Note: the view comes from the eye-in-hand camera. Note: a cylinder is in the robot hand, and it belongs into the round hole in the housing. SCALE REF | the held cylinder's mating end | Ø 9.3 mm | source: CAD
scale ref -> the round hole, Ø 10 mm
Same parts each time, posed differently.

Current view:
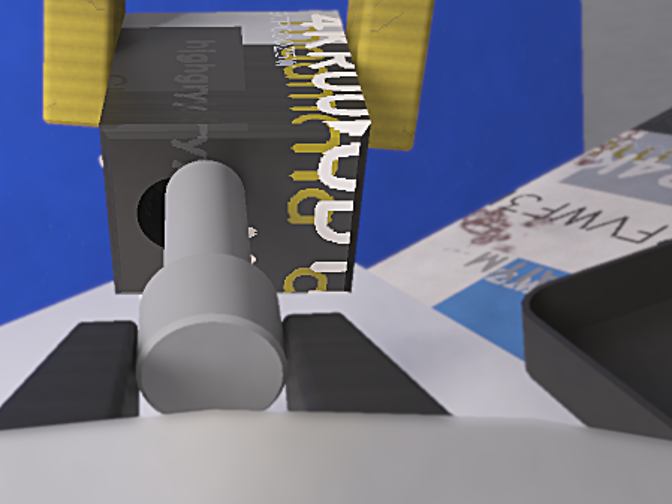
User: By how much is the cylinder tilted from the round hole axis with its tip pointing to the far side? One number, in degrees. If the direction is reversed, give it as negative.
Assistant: -0.8

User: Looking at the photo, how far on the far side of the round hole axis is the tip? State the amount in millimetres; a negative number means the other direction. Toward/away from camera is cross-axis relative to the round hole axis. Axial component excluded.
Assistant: -3

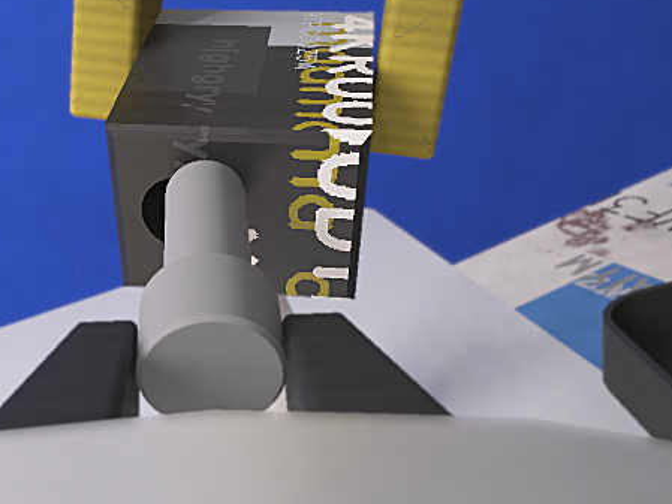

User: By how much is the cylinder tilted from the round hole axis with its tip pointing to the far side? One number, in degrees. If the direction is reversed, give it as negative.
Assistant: 2.9

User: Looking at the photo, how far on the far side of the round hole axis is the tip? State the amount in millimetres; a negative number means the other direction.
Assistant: -4

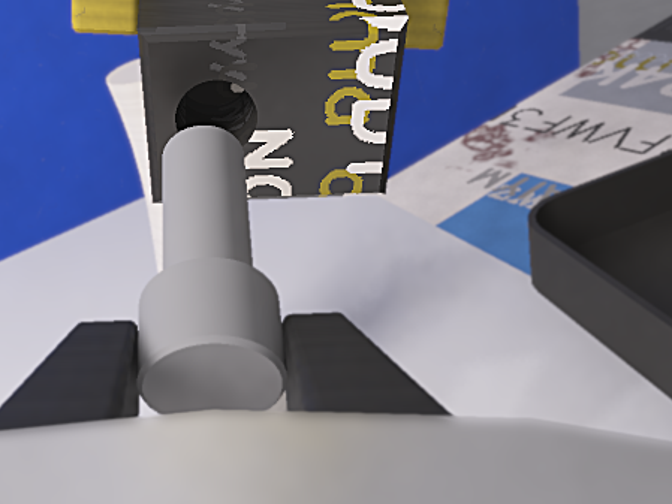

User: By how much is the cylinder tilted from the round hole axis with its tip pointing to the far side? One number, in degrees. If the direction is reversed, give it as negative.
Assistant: -8.1

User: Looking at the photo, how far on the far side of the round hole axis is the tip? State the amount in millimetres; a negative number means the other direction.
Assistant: 0

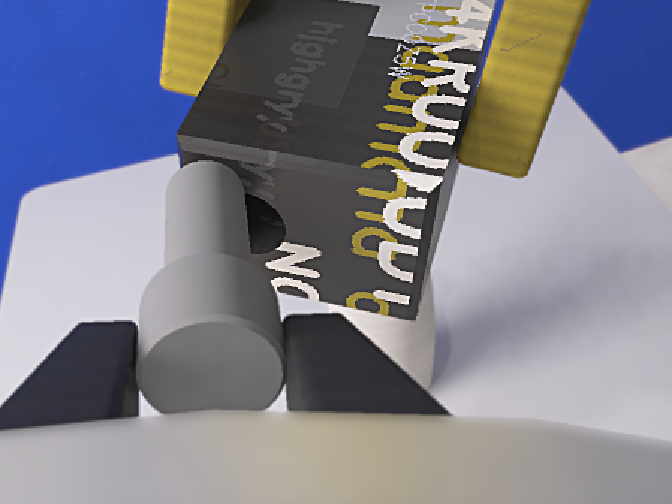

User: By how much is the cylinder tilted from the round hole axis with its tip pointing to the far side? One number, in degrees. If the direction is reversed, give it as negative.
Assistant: 19.6

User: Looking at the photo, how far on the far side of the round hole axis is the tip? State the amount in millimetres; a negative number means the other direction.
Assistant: -3

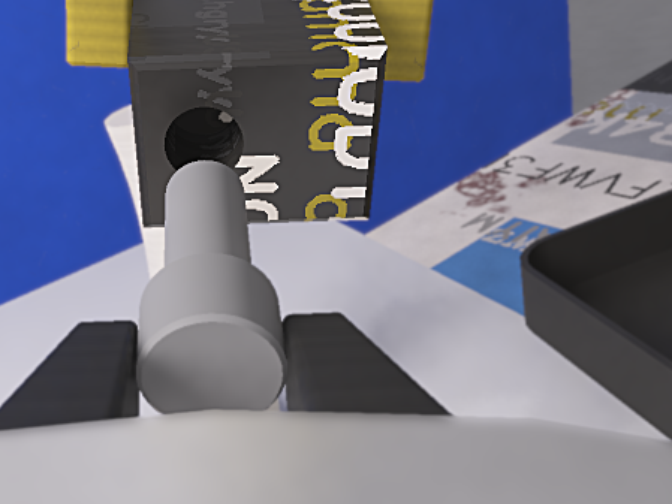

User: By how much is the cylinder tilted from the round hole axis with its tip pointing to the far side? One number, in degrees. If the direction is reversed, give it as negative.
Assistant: 0.0

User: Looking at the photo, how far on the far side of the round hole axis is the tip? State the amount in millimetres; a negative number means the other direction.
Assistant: 1

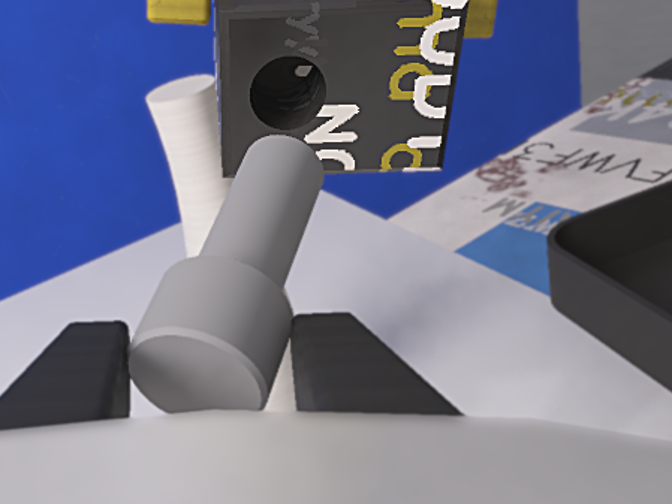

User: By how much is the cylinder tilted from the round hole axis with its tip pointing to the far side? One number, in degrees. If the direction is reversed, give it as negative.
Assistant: -5.4

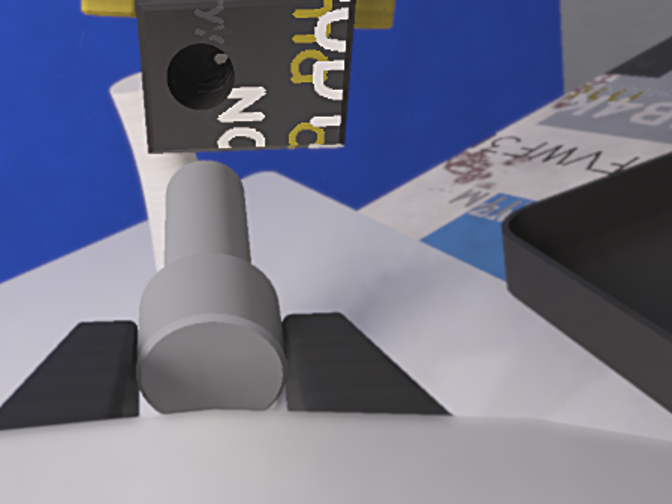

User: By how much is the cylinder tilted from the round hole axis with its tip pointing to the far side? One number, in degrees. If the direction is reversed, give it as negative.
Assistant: 0.0

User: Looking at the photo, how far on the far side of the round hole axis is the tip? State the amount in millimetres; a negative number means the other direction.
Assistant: 0

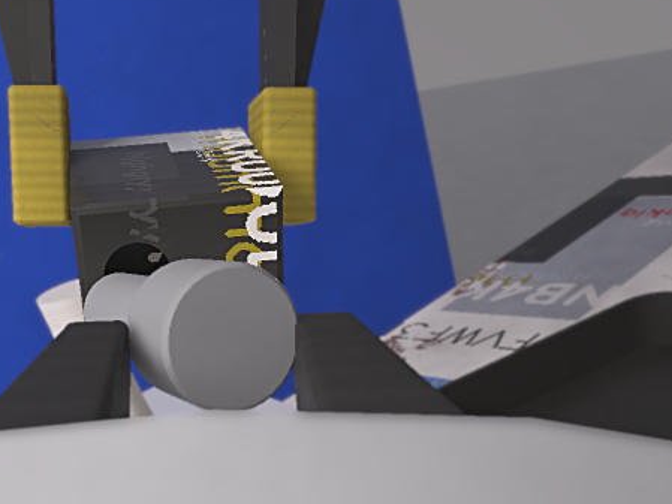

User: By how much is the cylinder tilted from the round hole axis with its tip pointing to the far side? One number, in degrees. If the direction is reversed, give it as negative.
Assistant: 16.7

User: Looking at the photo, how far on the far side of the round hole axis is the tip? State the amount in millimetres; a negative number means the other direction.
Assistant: -5
